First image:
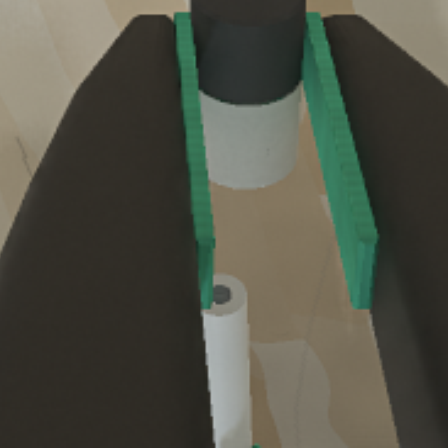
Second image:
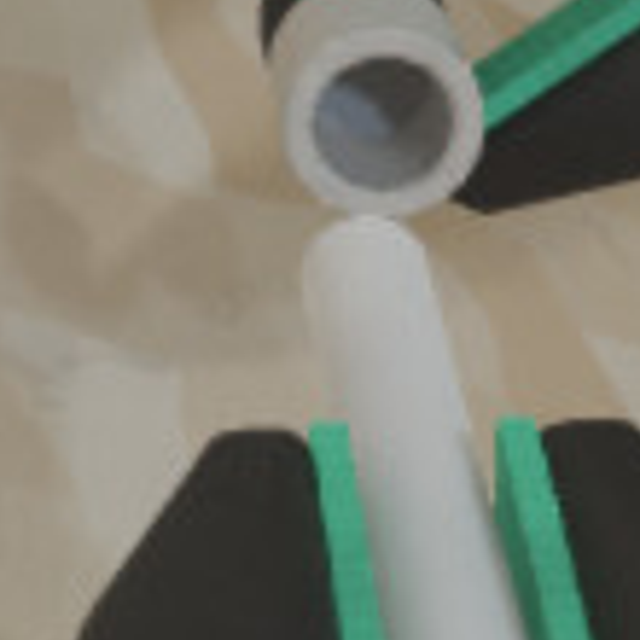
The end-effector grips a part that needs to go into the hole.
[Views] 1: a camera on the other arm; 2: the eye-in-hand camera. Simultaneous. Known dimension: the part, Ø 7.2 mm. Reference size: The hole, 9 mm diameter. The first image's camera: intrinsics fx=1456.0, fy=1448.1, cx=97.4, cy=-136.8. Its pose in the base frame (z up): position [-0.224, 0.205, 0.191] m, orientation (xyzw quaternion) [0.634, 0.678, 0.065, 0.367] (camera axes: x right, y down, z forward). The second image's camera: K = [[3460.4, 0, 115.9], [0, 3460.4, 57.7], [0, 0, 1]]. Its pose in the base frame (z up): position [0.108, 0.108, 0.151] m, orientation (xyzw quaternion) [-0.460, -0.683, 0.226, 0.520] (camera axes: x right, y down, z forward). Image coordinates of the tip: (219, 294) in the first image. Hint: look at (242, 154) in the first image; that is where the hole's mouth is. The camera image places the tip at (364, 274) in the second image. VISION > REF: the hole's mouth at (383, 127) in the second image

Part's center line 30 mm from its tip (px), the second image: (422, 532)

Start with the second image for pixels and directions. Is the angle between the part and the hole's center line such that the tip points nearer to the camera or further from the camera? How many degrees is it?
Nearer, 4°

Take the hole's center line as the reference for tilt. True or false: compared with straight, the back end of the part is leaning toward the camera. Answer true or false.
false
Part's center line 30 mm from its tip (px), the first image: (226, 441)
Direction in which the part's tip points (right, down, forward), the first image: [-0.08, -0.85, -0.52]
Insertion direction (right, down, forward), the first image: [-0.02, -0.87, -0.49]
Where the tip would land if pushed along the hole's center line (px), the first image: (223, 138)
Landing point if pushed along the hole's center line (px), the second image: (325, 127)

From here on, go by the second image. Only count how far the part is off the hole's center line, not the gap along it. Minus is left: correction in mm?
3.5 mm

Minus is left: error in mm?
-3.5 mm
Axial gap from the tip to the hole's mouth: 26.3 mm
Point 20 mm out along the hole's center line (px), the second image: (417, 235)
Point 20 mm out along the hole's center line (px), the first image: (238, 275)
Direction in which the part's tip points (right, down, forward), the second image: [-0.03, -0.36, 0.93]

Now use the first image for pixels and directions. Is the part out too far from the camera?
Yes
